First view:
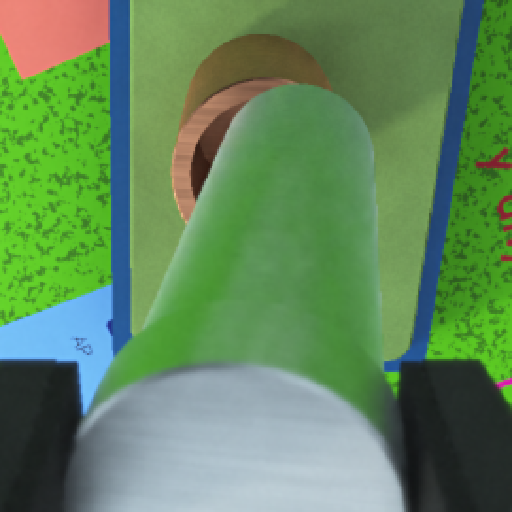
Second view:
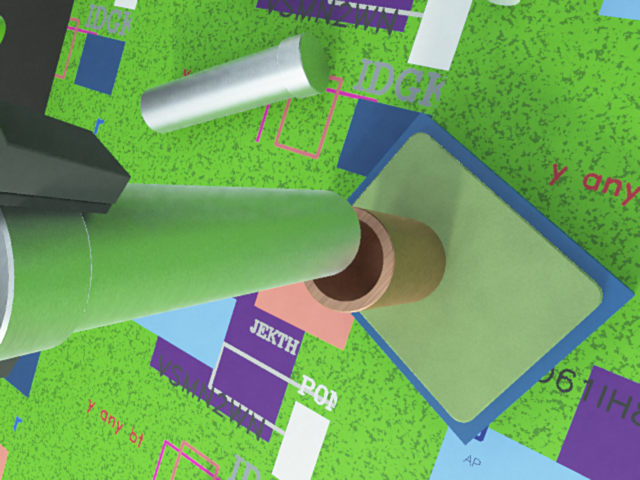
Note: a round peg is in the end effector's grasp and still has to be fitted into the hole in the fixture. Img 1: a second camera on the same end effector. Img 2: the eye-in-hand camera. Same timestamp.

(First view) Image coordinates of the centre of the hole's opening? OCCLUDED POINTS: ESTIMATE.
(264, 176)
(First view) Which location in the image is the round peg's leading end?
(297, 160)
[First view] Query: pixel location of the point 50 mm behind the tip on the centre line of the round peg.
(280, 257)
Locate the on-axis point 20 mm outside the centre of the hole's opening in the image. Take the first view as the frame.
(266, 204)
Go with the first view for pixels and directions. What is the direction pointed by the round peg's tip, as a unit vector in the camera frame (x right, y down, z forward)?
[0.10, -0.54, 0.84]
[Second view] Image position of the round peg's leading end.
(325, 232)
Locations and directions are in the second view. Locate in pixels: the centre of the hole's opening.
(344, 258)
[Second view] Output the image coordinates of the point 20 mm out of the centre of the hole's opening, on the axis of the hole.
(316, 258)
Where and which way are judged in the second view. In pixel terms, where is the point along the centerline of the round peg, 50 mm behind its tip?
(227, 241)
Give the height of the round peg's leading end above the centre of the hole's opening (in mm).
12.8 mm
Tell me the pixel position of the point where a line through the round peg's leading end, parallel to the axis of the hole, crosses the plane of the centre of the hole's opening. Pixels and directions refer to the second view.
(342, 234)
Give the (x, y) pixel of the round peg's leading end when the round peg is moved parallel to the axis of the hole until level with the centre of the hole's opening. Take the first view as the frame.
(294, 144)
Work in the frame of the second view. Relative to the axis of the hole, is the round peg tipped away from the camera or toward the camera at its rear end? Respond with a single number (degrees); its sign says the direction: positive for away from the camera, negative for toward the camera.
2
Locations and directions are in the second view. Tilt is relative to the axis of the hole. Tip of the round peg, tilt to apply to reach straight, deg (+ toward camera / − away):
-2°
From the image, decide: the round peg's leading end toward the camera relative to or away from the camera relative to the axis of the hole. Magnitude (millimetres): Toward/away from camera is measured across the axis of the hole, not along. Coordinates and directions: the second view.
Away, 1.4 mm
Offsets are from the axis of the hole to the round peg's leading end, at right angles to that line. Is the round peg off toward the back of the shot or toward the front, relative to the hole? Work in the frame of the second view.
Toward the back
